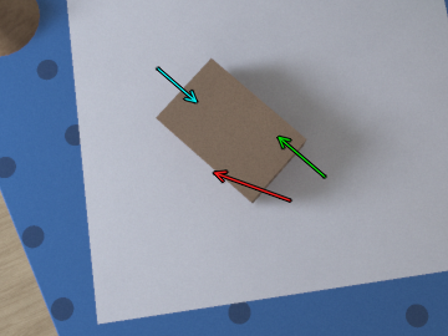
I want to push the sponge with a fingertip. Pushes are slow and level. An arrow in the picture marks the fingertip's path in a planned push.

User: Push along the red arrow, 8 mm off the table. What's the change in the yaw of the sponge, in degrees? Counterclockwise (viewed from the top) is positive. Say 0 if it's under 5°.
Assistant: -25
